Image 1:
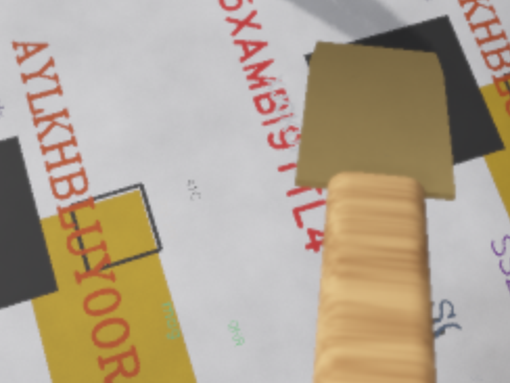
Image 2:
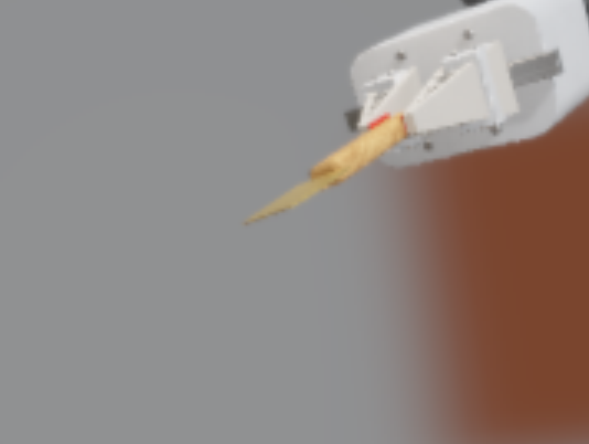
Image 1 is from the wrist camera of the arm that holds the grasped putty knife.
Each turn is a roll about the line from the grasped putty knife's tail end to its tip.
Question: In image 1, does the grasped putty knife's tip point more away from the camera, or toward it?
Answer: away
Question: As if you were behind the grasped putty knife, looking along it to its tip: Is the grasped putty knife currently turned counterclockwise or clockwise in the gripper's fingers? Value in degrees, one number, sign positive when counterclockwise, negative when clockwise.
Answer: -6.4
